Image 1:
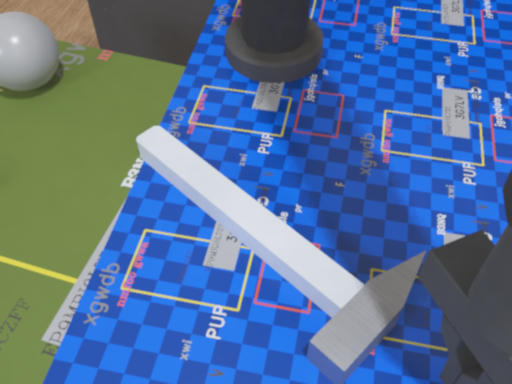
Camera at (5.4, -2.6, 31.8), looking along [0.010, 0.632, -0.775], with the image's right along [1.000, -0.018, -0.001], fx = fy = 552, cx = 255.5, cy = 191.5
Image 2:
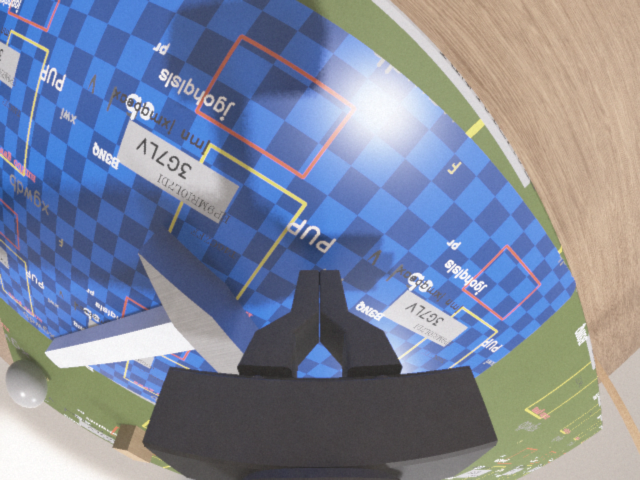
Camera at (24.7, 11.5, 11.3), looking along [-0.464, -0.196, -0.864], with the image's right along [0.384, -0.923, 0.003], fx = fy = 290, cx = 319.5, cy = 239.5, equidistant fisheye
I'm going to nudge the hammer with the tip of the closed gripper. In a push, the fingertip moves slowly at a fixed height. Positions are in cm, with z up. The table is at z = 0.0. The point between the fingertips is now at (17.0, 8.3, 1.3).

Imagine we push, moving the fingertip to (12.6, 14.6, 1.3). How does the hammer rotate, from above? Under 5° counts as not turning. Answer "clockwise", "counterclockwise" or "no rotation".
counterclockwise

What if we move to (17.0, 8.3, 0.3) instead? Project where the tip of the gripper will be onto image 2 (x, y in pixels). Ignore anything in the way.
(319, 273)
